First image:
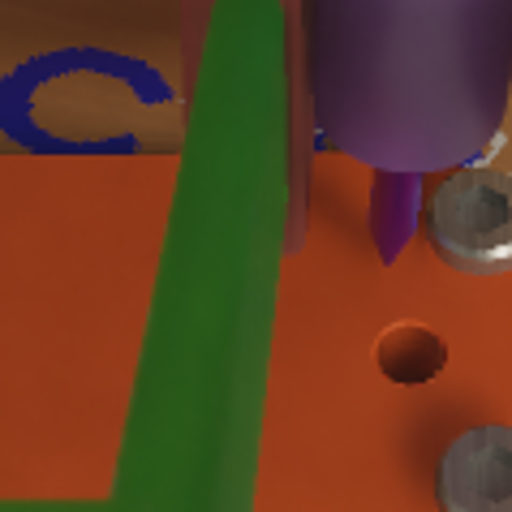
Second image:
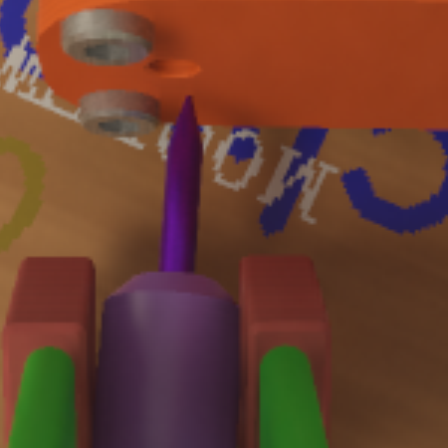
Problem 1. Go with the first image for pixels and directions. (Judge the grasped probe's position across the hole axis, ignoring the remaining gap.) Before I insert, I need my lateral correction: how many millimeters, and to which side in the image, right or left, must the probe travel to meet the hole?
1 mm, right

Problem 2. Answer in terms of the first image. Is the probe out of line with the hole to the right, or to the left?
left

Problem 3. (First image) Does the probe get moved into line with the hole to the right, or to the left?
right

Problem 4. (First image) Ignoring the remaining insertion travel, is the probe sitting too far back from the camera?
Yes.

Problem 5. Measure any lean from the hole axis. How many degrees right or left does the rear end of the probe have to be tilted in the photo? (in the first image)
3° left.
